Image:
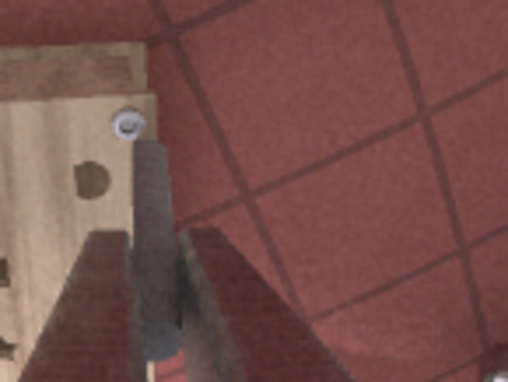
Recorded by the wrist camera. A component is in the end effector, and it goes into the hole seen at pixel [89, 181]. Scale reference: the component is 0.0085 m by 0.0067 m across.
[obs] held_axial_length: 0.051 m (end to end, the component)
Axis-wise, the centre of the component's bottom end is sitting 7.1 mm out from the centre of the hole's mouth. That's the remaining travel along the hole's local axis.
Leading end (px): [144, 157]
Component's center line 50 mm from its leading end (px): [152, 339]
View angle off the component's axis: 31 degrees
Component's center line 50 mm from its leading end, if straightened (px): [168, 336]
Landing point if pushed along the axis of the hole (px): [142, 139]
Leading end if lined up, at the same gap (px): [89, 200]
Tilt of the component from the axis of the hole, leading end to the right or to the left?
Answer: Right
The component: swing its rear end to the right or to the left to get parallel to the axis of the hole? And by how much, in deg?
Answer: Right, 3 degrees
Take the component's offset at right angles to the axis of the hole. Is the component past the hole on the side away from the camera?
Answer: No
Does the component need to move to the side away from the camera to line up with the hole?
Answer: Yes
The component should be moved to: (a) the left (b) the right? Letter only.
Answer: a
